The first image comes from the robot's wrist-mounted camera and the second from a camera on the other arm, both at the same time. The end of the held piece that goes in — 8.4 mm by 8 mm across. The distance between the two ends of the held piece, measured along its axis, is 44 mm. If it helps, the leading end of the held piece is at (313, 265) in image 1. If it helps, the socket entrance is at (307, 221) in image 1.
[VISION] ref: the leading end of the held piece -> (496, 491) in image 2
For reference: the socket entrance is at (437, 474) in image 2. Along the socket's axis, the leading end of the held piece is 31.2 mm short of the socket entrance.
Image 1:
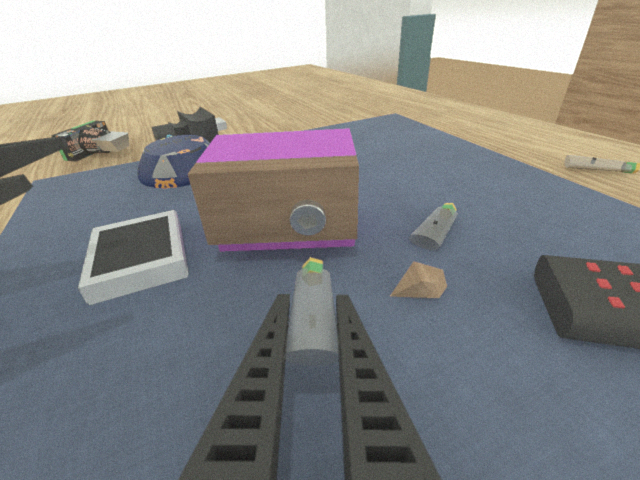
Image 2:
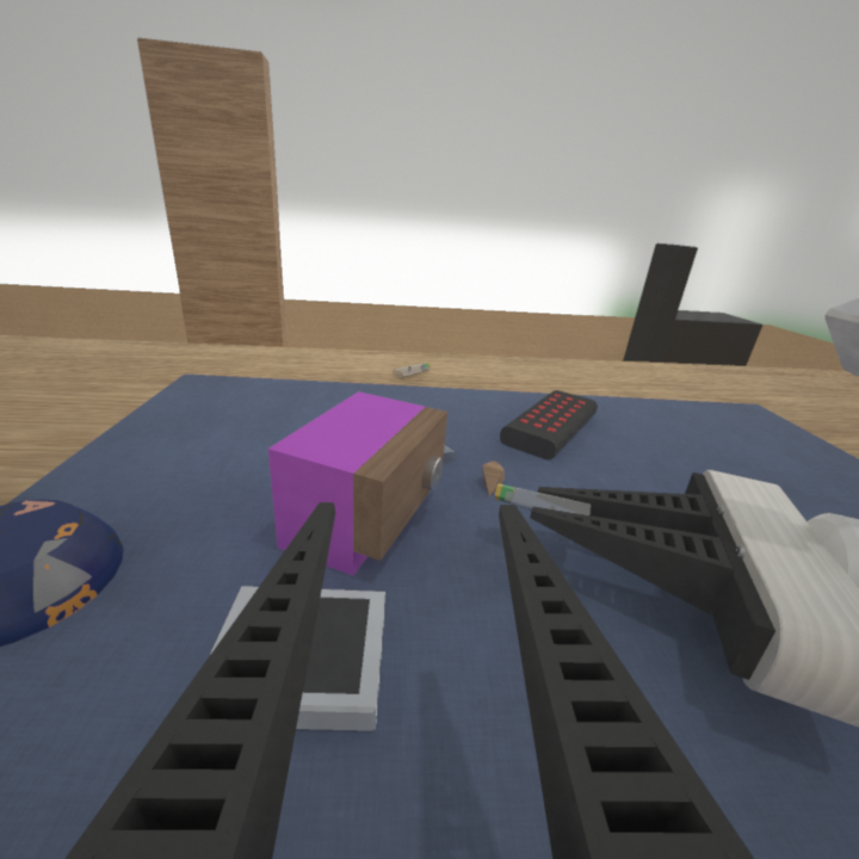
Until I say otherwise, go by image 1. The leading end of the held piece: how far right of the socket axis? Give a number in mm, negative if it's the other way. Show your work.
Leading end at (313, 265), socket at (307, 221)
Gap along the axis ≈ 31.2 mm
Pushed straight in, it lands at (313, 224)
Its miss has a component of 6.3 px right
Scale that way ≈ 2.05 px/mm
Offset = 6.3 / 2.05 = 3.1 mm
Answer: 3.1

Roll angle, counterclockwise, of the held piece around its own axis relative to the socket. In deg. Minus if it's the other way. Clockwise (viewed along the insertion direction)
-4

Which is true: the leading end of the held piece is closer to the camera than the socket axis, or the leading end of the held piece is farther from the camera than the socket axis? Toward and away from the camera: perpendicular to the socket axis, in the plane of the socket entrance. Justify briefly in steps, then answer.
Image 1: leading end at (313, 265), socket at (307, 221)
Image 2: leading end at (496, 491), socket at (437, 474)
Let g be the gap along the axis, d the offset away from image 1's camera, and s the offset to the right in image 1
s ≈ 3.1 mm
In image 1 it looks 18.2 mm out along the axis: 0.53 g + 0.85 d - 0.01 s = 18.2
In image 2 it looks 31.1 mm out along the axis: 0.97 g + 0.12 d + 0.22 s = 31.1
Solving: g = 31.1 mm, d = 2.1 mm
Answer: Farther
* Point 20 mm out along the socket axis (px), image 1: (306, 245)
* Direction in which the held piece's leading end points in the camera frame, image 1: [0.00, -0.57, 0.82]
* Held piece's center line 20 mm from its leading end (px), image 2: (536, 502)
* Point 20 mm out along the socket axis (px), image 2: (474, 484)
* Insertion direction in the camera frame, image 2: [-0.92, -0.22, 0.31]
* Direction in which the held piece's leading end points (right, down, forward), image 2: [-0.92, -0.22, 0.31]
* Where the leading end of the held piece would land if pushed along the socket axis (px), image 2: (438, 475)
